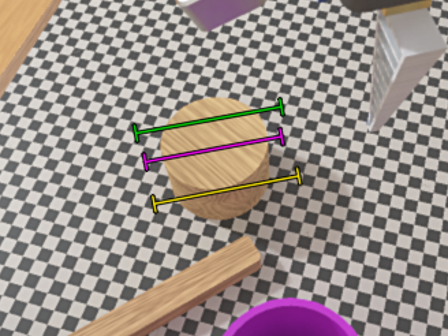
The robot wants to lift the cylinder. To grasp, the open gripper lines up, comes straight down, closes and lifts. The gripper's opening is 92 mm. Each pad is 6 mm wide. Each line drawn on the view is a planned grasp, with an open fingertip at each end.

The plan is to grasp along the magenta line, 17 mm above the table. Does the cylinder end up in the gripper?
Yes
